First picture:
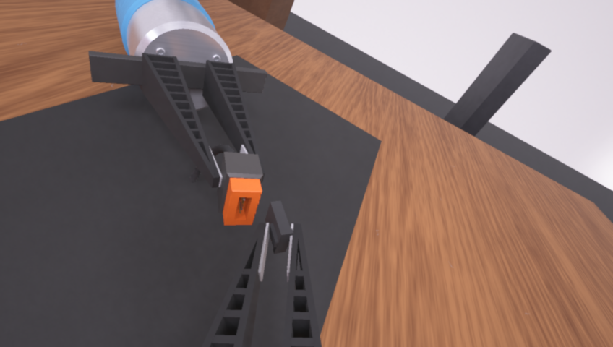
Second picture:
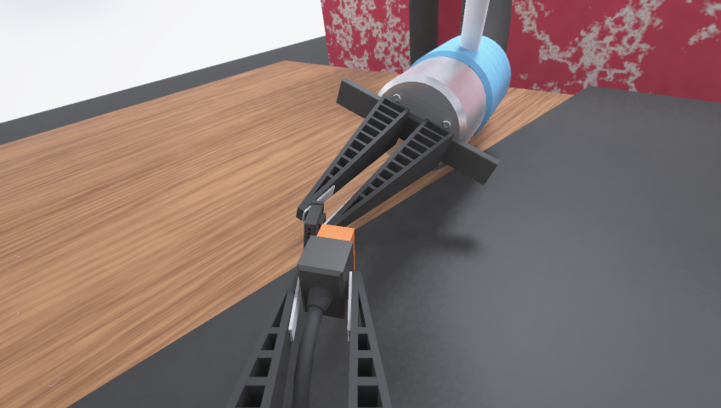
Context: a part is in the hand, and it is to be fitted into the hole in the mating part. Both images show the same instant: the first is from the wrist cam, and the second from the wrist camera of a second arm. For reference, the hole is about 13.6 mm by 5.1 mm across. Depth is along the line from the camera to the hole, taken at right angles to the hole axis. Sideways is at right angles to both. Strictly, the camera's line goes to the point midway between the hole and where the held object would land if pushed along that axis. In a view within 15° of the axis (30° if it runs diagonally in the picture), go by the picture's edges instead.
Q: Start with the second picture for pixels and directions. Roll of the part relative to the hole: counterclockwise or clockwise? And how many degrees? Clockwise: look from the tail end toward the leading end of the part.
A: counterclockwise, 4°
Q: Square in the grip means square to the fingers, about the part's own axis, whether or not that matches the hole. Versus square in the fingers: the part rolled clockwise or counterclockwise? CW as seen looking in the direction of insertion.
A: clockwise
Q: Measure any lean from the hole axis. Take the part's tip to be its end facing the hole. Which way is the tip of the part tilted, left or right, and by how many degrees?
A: Right, 4 degrees
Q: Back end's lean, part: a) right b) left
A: b
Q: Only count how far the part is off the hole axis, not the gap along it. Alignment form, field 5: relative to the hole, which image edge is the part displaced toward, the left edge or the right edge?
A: Left edge
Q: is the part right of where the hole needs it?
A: no
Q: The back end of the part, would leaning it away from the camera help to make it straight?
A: No
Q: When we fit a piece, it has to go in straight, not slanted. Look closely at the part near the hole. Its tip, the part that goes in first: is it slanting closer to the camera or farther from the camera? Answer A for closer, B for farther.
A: A
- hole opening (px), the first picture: (242, 209)
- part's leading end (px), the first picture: (272, 210)
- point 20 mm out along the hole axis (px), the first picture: (249, 249)
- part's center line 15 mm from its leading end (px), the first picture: (282, 240)
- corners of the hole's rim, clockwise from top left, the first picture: (239, 197), (252, 197), (245, 220), (233, 220)
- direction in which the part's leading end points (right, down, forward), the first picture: [-0.33, -0.74, 0.59]
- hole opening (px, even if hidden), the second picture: (339, 246)
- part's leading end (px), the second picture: (309, 237)
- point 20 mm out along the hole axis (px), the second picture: (351, 214)
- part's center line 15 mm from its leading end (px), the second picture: (316, 217)
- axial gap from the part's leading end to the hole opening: 1.1 mm
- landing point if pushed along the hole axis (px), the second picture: (308, 239)
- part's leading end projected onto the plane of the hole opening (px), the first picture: (271, 208)
